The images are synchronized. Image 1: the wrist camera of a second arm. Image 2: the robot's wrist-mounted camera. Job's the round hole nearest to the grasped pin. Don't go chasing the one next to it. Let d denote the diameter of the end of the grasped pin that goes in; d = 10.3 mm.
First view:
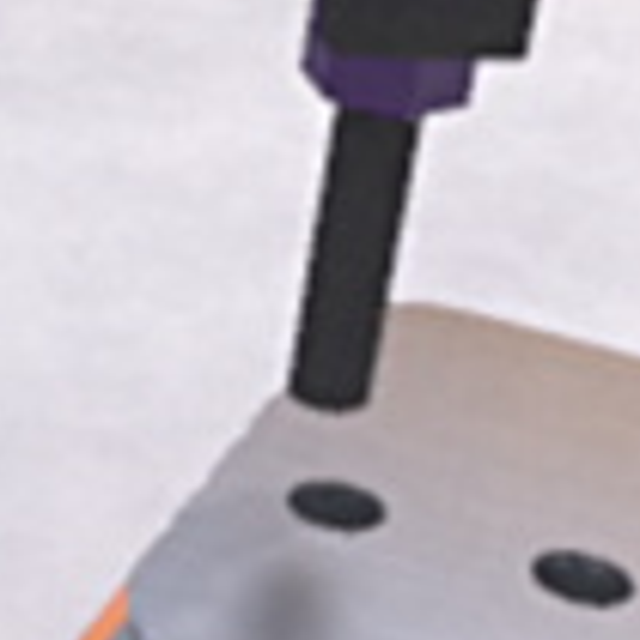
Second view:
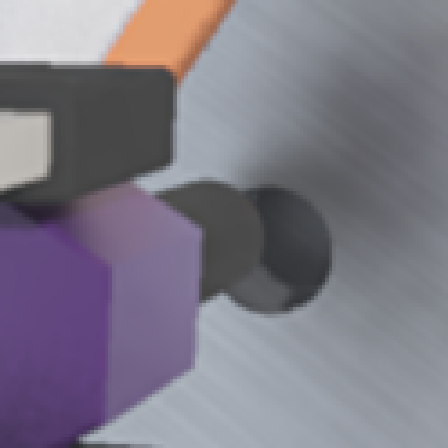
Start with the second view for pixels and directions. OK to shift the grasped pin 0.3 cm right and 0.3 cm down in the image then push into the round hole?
Yes. It's already straight, so go ahead.
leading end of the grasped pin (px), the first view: [326, 397]
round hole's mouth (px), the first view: [336, 505]
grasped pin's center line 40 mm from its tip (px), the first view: [385, 75]
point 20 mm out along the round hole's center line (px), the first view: [364, 360]
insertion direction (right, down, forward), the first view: [-0.11, 0.86, 0.50]
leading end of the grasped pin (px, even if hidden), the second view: [209, 235]
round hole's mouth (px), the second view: [269, 250]
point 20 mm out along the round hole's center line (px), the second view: [219, 280]
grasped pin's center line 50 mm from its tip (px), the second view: [34, 309]
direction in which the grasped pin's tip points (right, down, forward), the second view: [0.27, 0.01, 0.96]
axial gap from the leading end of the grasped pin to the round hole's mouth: 1.3 cm
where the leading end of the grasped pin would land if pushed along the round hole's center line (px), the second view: [243, 218]
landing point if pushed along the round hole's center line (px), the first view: [309, 493]

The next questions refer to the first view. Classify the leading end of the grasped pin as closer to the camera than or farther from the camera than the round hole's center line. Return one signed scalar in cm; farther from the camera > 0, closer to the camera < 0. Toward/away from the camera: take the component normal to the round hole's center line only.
+0.2

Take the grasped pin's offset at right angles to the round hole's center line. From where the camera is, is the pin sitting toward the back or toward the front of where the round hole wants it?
back
